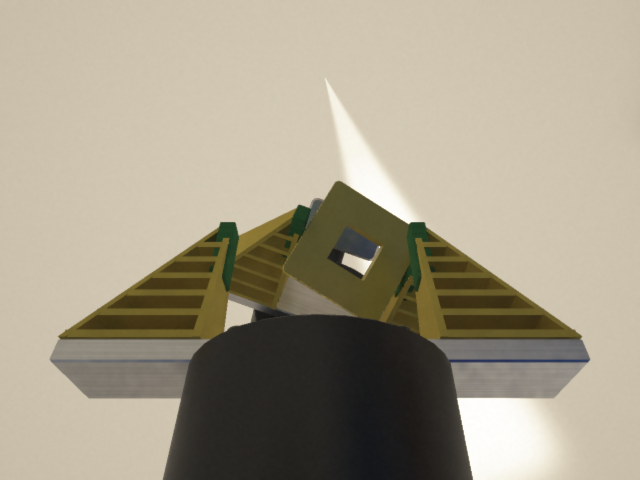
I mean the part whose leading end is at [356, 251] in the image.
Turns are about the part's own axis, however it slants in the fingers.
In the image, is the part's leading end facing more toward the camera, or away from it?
toward
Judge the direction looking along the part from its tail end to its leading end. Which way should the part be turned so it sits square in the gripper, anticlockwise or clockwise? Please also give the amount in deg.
11 deg clockwise
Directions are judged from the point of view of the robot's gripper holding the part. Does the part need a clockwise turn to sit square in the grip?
yes
